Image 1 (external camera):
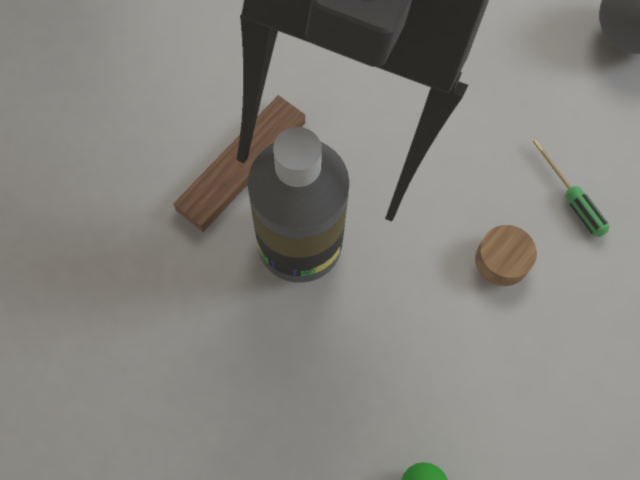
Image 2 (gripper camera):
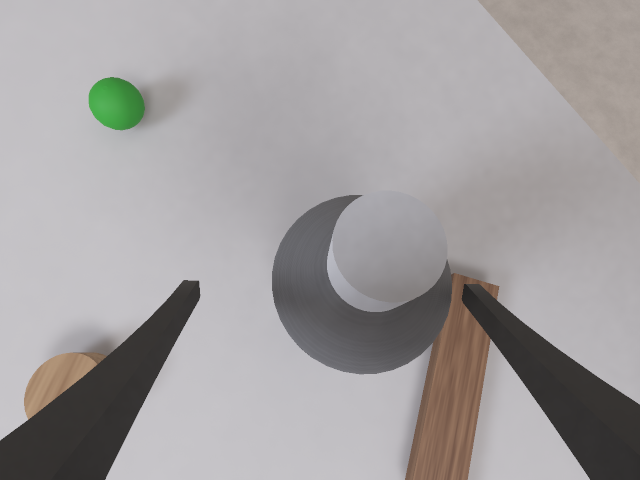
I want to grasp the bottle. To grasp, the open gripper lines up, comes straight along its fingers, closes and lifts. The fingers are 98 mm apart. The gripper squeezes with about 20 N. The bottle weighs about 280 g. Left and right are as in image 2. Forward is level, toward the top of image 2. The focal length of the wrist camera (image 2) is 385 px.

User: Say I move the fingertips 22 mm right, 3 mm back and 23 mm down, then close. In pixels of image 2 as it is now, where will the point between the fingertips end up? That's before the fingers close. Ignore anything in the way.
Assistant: (380, 304)

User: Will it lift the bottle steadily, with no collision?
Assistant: Yes
